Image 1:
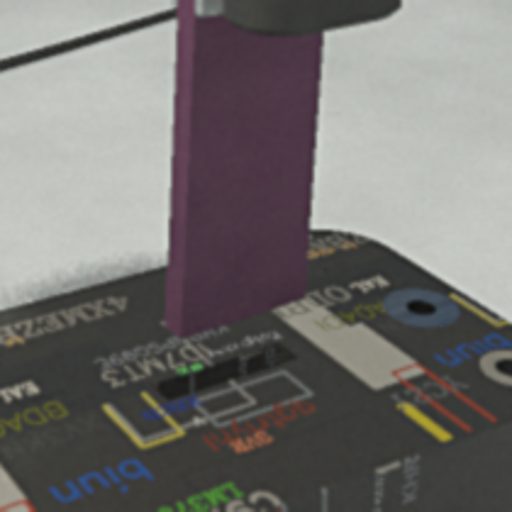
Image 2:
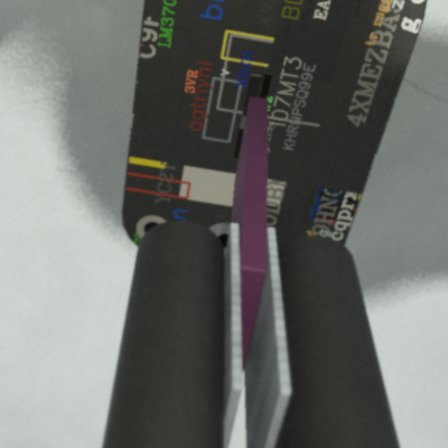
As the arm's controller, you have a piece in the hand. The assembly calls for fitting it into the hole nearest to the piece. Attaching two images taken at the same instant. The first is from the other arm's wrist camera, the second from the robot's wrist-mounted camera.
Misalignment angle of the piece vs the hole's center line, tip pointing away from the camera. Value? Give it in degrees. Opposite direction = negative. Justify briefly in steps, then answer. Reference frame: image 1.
Tip at (236, 313)
30 mm back along its center line: (249, 78)
If it were straight, that would be at (245, 76)
The difference has a component of 2.1 px nearer to the camera
At about 3.1 px/mm, that's 2.1 / 3.1 = 0.7 mm
Its rear end leans asin(0.7 / 30) = 1° that way, so its tip points further from the camera
Answer: +1

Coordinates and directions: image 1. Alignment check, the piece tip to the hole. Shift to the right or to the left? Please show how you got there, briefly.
Tip at (236, 313), hole at (226, 371)
Gap along the axis ≈ 7.4 mm
Pushed straight in, it lands at (234, 368)
Its miss has a component of 8.3 px to the right
Scale that way ≈ 8.38 px/mm
Offset = 8.3 / 8.38 = 1.0 mm
Answer: Left

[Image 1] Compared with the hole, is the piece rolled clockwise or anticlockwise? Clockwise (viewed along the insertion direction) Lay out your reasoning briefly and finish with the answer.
Across its tip, its midline runs from (172, 334) to (296, 294)
Matched to the hole, that would run from (171, 333) to (298, 295)
So it's rolled about 2° anticlockwise
Answer: Anticlockwise

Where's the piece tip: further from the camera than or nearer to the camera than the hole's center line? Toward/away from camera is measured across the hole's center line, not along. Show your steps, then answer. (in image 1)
Image 1: tip at (236, 313), hole at (226, 371)
Image 2: tip at (250, 141), hole at (252, 118)
Let g be the gap along the axis, d the offset away from image 1's camera, and s the offset to the right in image 1
s ≈ 1.0 mm
In image 1 it looks 6.6 mm out along the axis: 0.85 g + 0.53 d = 6.6
In image 2 it looks -0.3 mm across the axis (right is positive): 0.68 d - 0.74 s = -0.3
Solving: g = 7.4 mm, d = 0.6 mm
Answer: Further
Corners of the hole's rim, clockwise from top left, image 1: (149, 384), (280, 342), (299, 358), (167, 401)
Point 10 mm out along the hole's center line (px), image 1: (228, 296)
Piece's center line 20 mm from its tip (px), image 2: (247, 200)
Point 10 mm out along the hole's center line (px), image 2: (252, 142)
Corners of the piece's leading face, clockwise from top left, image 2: (249, 95), (268, 98), (251, 183), (234, 180)
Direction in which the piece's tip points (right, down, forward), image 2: [0.09, -0.55, 0.83]
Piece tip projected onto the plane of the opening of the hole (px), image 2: (250, 123)

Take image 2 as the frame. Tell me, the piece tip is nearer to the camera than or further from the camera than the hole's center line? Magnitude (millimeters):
1.1 mm further

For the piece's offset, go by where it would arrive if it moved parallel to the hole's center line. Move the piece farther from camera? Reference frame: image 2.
No
